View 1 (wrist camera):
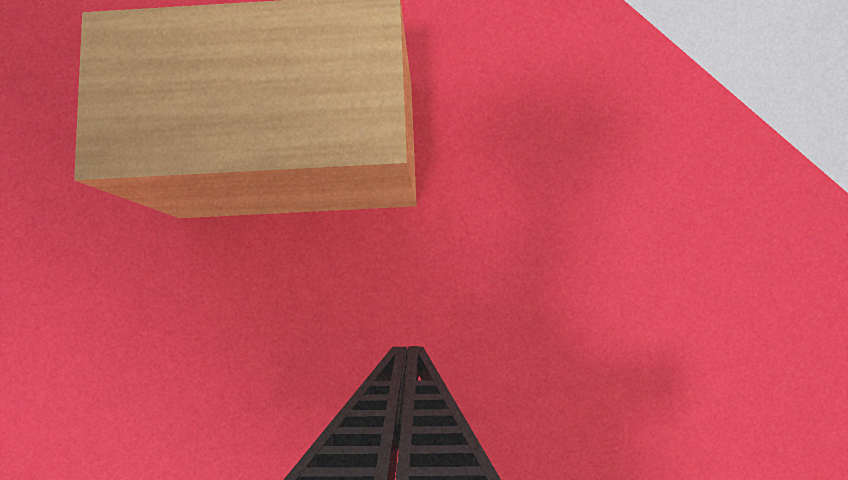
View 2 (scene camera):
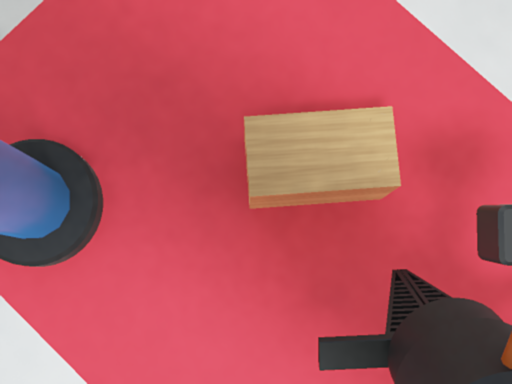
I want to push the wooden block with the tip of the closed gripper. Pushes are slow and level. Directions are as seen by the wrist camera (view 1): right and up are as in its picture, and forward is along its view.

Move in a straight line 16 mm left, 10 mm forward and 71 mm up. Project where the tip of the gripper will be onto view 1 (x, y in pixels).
(360, 129)

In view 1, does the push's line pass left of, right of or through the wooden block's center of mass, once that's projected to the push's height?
Right of it

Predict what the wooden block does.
It slides, and turns counterclockwise by about 15° (seen from above).

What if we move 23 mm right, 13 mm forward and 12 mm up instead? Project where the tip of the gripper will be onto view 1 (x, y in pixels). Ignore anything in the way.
(480, 309)

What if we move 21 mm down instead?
(408, 425)

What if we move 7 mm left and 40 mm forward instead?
(392, 333)

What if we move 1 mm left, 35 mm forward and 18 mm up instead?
(407, 286)

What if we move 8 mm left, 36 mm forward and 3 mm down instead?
(390, 343)

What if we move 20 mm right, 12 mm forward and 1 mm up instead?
(469, 344)
